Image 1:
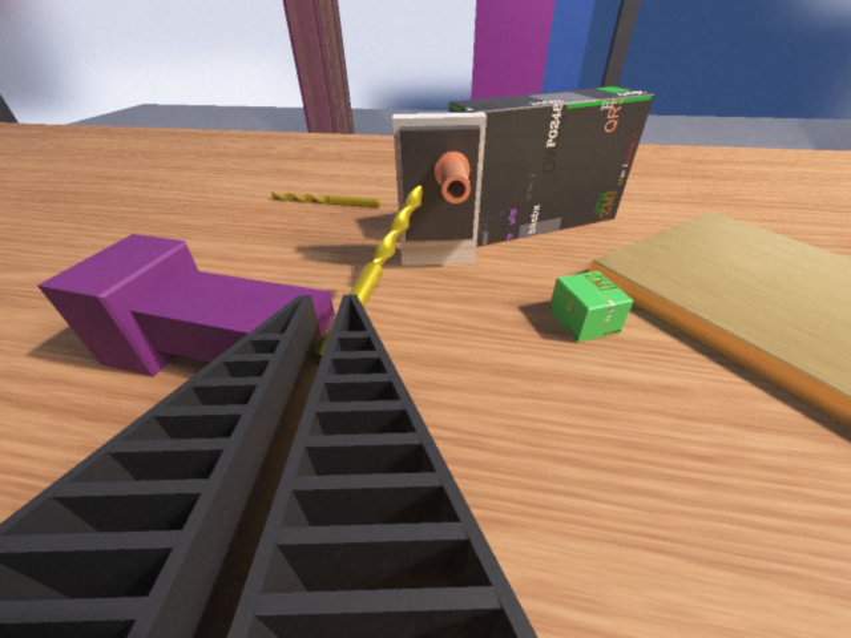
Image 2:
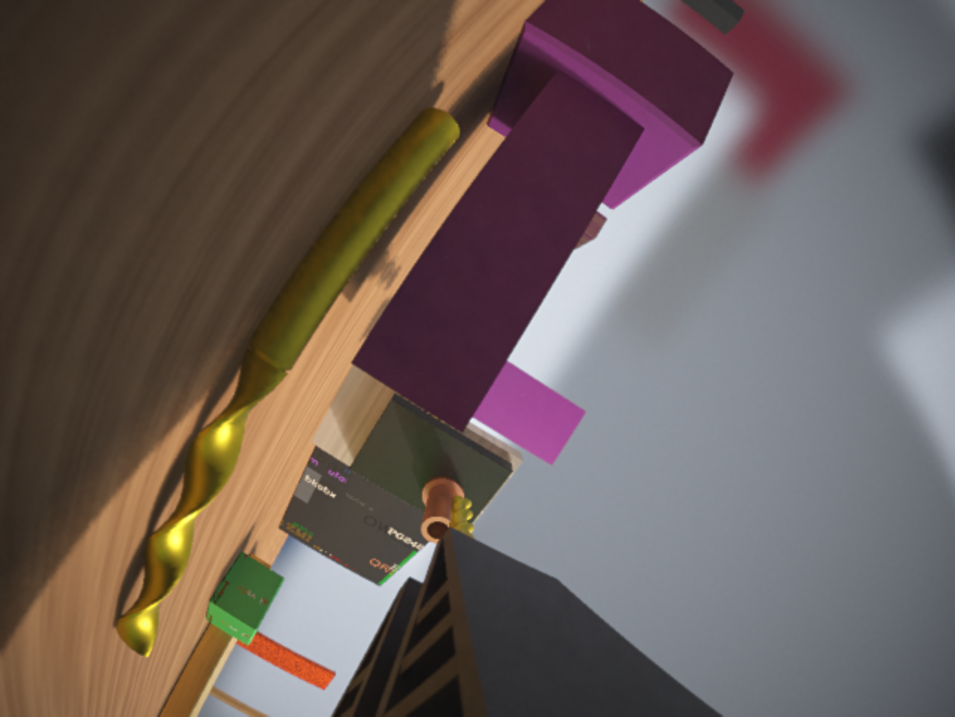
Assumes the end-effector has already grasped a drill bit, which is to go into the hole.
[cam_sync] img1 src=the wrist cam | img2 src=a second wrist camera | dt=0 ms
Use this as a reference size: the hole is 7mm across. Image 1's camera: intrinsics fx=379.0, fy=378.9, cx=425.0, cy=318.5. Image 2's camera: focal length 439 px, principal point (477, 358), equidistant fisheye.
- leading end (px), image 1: (418, 192)
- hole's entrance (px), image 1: (456, 189)
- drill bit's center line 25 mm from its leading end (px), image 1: (395, 233)
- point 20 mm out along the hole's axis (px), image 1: (461, 212)
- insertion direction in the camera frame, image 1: [-0.02, -0.64, 0.77]
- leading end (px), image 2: (461, 501)
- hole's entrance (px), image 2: (438, 530)
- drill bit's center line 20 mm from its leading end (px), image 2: (461, 516)
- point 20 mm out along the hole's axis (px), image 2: (432, 572)
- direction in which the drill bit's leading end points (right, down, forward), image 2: [-0.03, 0.13, 0.99]
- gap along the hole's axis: 1.7 mm
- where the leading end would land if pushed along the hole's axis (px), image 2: (461, 498)
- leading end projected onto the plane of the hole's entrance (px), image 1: (418, 191)
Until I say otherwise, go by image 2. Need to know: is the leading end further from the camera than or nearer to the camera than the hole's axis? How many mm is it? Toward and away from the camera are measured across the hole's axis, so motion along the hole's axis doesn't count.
nearer, 12.5 mm
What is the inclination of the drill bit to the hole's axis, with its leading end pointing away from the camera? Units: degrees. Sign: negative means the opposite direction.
+21
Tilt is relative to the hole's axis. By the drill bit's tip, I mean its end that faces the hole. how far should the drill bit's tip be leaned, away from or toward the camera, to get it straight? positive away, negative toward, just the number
-21°
